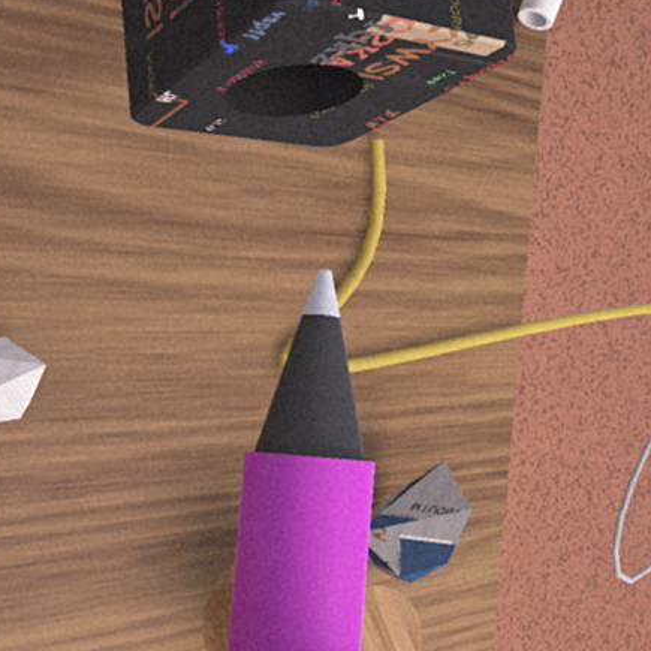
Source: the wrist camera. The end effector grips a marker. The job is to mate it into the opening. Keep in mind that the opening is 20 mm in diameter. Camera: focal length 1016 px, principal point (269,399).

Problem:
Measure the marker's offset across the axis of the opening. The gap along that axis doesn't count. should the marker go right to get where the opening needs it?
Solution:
no
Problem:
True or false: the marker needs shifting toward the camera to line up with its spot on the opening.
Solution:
False
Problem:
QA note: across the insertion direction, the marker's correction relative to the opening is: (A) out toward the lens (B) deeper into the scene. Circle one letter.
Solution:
B
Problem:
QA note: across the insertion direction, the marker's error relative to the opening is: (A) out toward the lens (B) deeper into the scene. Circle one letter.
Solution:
A
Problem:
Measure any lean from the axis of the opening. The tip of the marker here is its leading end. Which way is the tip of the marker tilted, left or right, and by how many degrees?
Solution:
Right, 10 degrees
